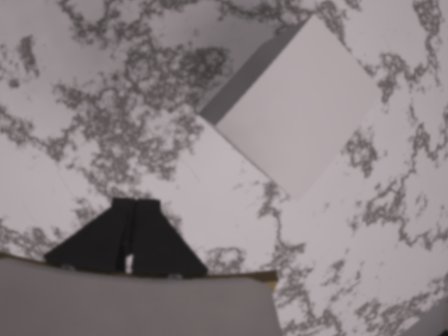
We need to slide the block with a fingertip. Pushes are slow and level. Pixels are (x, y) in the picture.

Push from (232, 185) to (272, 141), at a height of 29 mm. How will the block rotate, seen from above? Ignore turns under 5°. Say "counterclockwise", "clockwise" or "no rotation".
counterclockwise
